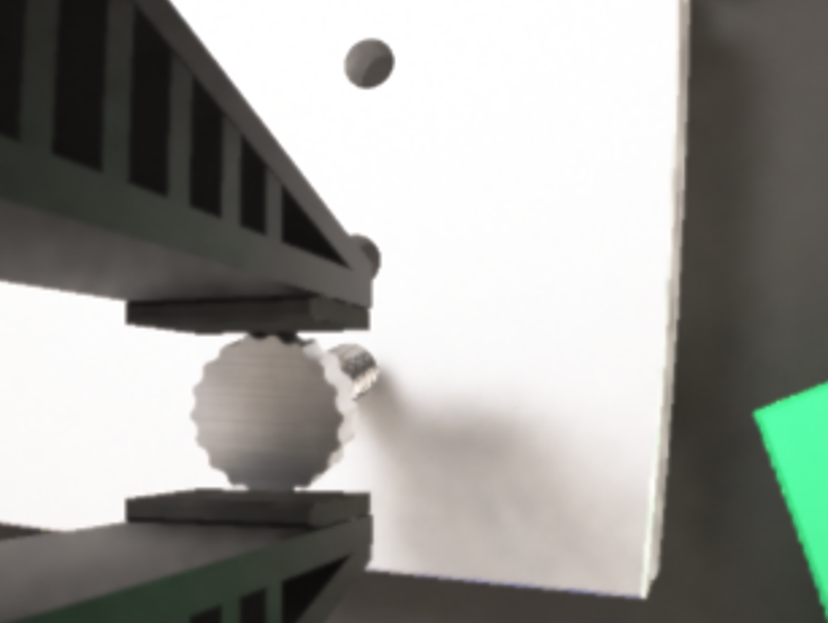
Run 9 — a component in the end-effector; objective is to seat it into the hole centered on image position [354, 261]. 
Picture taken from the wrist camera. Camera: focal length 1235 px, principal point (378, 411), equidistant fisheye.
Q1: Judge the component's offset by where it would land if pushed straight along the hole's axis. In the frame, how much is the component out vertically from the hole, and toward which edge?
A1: 11 mm, toward the bottom edge

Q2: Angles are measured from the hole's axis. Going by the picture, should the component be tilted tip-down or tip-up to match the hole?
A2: tip-down

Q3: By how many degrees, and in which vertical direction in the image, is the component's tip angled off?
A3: 11° up

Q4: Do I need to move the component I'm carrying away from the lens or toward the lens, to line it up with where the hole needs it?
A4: I need to move it away from the lens.

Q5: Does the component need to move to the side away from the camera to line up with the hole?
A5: Yes
